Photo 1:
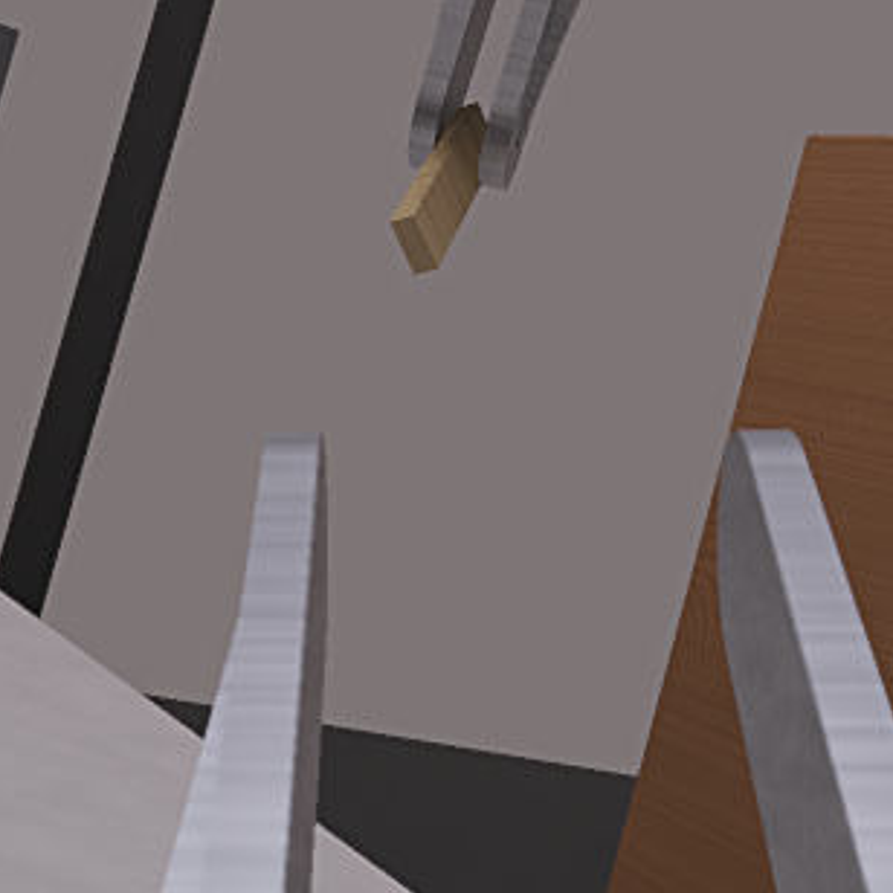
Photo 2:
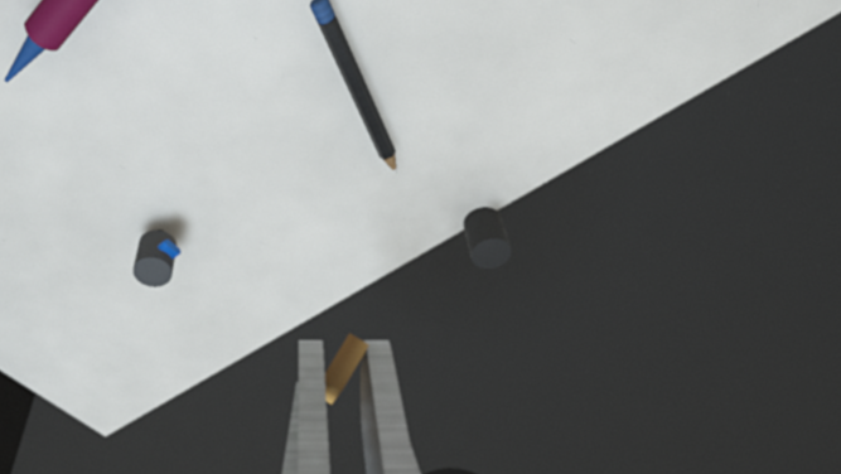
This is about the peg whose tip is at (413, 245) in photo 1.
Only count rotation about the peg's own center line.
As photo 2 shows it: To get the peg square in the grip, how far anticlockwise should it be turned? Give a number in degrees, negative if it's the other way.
32
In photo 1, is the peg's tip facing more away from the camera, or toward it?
toward
